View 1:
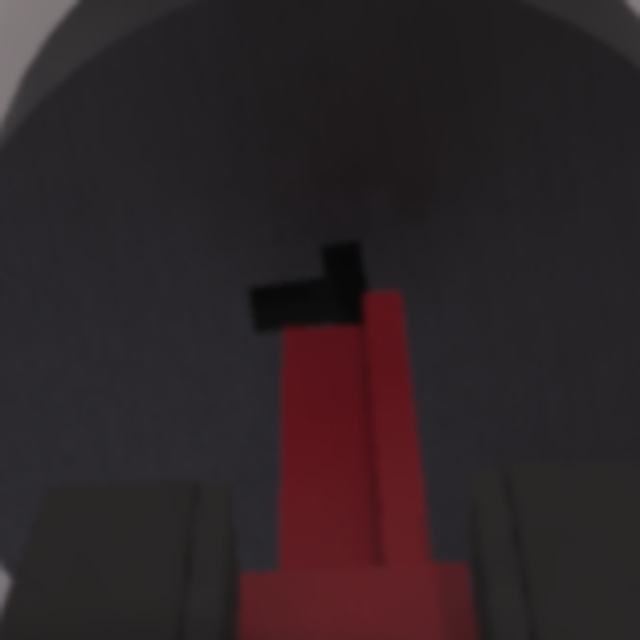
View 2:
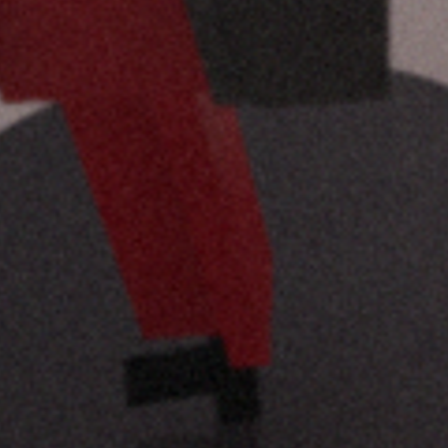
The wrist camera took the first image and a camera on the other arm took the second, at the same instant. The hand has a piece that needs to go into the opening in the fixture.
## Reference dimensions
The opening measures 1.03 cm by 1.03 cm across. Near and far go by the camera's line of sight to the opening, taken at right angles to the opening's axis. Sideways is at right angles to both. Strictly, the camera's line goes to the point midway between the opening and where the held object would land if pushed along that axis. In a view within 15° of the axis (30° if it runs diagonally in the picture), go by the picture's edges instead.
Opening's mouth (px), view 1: [309, 302]
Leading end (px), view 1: [343, 347]
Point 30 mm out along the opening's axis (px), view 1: [308, 497]
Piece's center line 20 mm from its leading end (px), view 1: [349, 479]
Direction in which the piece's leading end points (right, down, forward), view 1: [-0.02, -0.26, 0.97]
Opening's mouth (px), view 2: [190, 372]
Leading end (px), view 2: [208, 313]
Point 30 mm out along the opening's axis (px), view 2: [121, 183]
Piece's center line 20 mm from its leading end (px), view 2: [167, 179]
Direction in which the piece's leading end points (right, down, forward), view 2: [-0.04, 0.54, 0.84]
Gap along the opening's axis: 9.0 mm
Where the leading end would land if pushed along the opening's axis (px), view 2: [226, 365]
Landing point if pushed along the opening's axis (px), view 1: [341, 297]
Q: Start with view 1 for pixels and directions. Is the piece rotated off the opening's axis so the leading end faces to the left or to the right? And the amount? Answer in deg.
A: 1° left
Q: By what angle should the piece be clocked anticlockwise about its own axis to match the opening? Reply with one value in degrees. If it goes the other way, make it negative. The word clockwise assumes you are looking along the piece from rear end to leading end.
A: 6
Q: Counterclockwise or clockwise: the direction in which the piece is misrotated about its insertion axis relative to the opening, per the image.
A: clockwise
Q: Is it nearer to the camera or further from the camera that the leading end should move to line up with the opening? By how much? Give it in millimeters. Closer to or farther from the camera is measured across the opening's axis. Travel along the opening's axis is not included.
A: 0.5 mm further
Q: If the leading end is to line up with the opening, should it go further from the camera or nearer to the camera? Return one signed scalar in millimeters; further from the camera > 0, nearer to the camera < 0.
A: 0.5
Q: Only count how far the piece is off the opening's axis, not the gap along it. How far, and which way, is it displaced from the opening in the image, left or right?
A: 2.7 mm right
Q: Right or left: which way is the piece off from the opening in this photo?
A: It's off to the right.
